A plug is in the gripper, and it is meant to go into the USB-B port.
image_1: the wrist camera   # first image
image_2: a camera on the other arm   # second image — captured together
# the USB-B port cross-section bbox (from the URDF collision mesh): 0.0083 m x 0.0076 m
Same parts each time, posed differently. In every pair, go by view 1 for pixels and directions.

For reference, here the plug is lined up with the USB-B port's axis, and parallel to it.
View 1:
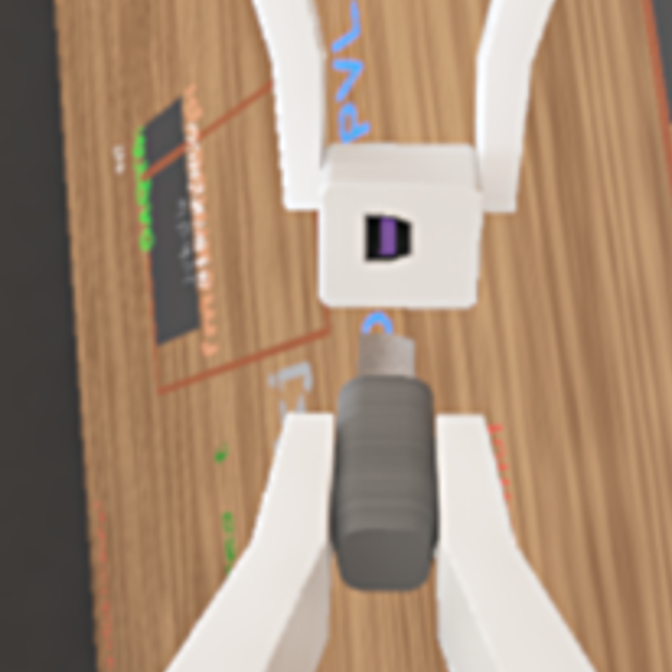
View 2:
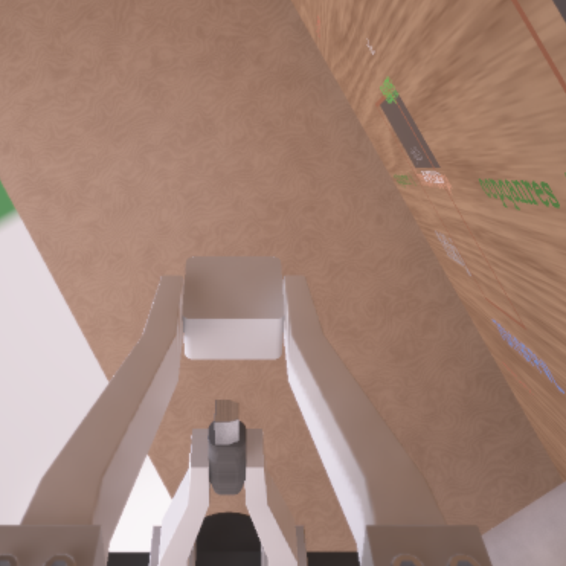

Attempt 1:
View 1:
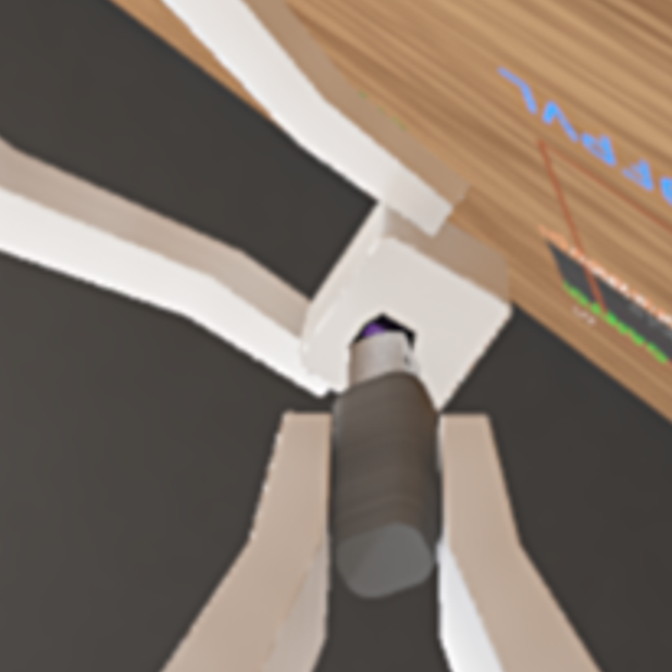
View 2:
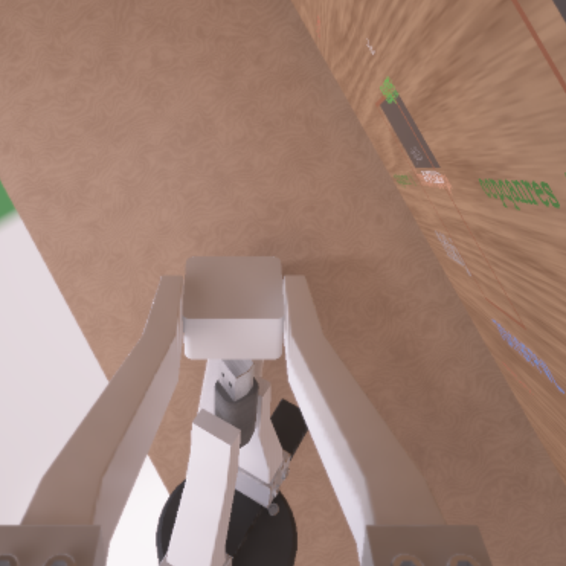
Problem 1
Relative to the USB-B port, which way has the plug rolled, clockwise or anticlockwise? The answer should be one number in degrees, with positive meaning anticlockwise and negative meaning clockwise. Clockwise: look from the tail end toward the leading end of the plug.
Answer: -34.4
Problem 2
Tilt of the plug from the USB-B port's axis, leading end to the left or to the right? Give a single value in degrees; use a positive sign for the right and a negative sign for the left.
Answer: -3.0
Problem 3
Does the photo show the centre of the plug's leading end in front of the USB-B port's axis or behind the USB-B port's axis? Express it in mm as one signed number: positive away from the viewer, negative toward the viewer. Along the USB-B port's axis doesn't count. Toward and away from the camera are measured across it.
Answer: -3.4
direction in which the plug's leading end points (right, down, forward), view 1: [0.01, -0.42, 0.91]
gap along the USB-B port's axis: 11.4 mm

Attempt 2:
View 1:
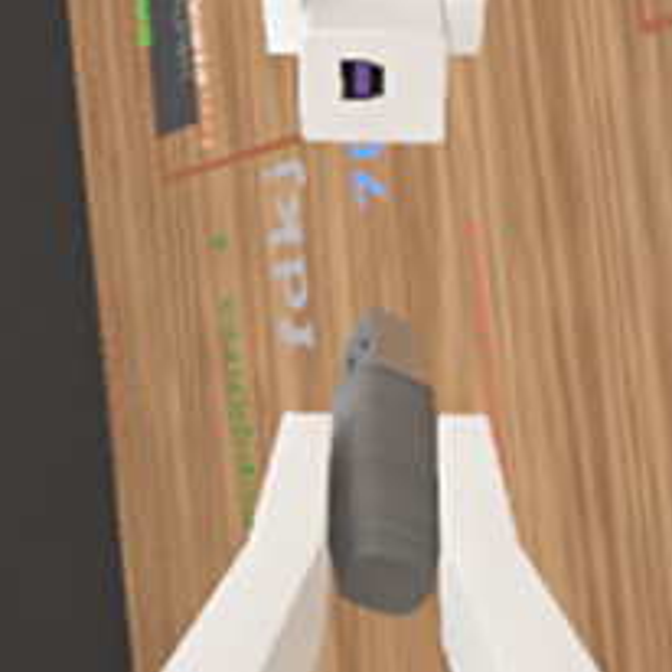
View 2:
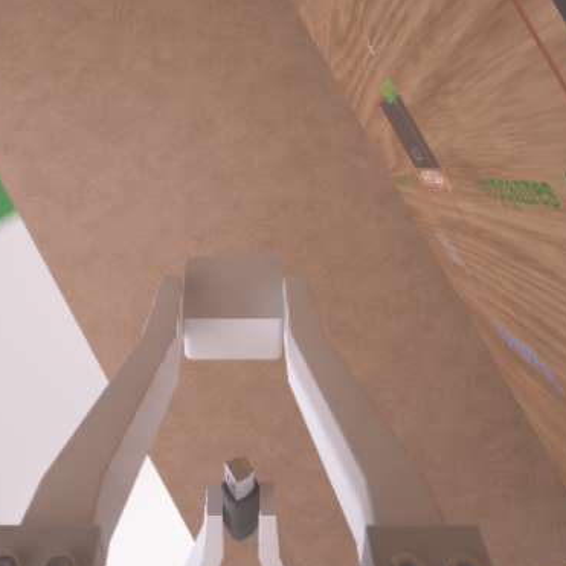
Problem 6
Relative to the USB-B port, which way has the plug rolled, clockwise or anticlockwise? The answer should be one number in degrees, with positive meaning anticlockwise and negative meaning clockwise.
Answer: -28.7
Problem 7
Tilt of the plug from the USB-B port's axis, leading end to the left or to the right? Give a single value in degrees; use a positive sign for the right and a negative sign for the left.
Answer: -1.2
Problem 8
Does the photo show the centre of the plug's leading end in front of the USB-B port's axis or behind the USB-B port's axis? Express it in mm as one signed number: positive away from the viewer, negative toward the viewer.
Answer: -0.2
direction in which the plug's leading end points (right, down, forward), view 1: [-0.01, -0.57, 0.82]
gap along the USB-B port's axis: 68.5 mm
